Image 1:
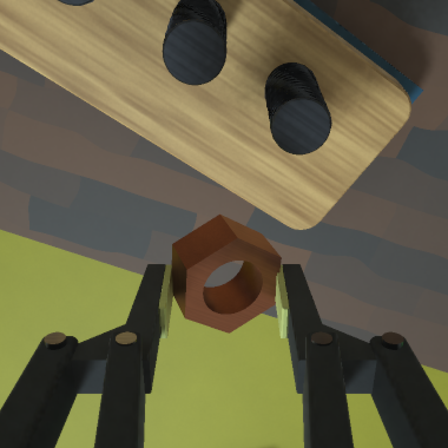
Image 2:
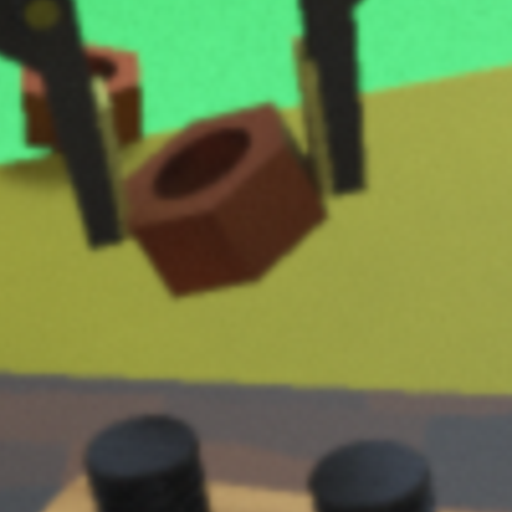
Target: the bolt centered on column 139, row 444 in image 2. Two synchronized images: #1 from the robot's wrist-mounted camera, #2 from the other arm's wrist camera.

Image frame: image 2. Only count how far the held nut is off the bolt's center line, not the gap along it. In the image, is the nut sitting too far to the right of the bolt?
Yes

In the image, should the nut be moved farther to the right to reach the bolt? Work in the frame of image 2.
No

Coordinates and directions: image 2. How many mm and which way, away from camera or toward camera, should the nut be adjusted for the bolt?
36 mm toward the camera.

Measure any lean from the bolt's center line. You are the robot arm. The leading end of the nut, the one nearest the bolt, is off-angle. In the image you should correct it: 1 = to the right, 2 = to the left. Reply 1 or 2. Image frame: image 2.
2
